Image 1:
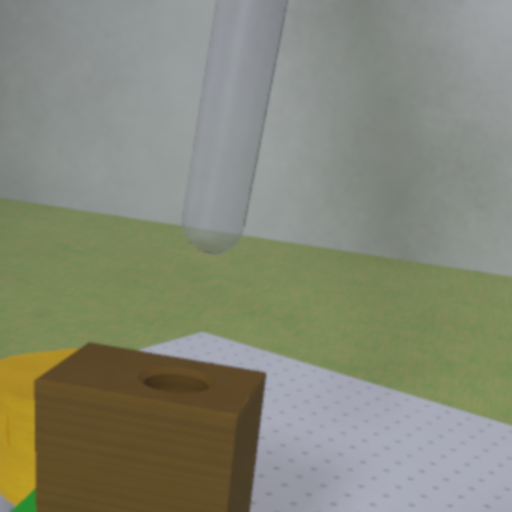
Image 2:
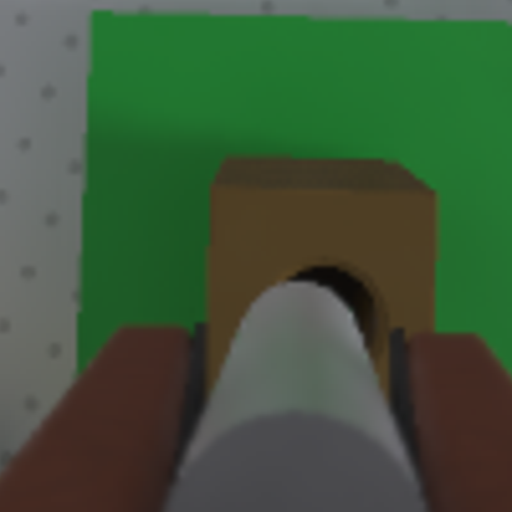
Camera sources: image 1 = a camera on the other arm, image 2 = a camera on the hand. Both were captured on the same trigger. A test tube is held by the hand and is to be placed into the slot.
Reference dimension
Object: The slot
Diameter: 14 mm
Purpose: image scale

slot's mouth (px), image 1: (176, 379)
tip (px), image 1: (207, 252)
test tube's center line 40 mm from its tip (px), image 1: (247, 26)
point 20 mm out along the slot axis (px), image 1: (182, 284)
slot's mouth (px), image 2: (324, 323)
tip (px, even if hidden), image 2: (298, 337)
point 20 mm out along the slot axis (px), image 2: (331, 360)
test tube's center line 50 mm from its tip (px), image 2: (297, 427)
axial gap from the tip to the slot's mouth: 26 mm
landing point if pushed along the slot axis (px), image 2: (294, 293)
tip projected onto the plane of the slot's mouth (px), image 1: (197, 376)
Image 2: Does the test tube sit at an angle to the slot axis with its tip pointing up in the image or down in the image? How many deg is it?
down, 5 degrees
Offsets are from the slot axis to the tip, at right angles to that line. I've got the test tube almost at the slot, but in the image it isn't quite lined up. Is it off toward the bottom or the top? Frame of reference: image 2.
top
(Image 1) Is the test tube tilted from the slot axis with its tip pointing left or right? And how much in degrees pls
left, 5 degrees
